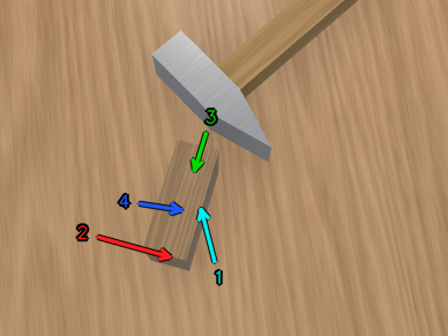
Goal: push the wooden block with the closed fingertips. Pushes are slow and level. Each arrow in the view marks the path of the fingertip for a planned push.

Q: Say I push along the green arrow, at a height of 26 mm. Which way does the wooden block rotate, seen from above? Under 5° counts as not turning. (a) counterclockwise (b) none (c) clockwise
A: b
